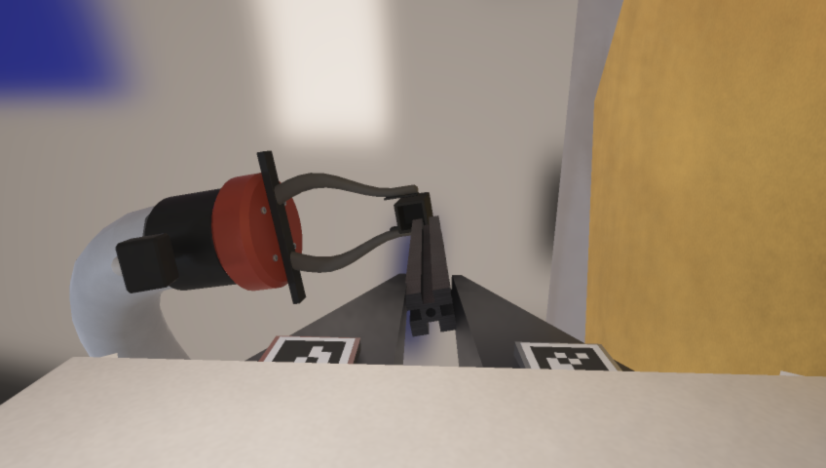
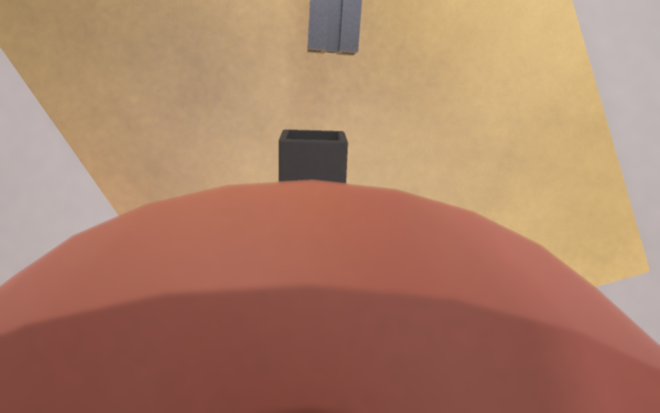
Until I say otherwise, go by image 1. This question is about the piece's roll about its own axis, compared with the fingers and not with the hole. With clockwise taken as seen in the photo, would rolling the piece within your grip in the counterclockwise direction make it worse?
Yes
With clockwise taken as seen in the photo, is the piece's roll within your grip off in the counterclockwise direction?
Yes
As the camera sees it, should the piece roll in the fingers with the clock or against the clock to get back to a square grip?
with the clock
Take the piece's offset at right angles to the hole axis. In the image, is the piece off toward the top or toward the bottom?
Bottom
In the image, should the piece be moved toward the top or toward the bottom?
Top
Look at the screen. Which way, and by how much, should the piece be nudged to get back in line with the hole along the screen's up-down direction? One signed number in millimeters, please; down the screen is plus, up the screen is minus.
-3 mm
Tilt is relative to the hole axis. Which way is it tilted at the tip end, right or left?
left
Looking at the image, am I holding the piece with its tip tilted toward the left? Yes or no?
Yes
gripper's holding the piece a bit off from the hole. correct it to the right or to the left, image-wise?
to the left
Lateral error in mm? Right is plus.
13 mm
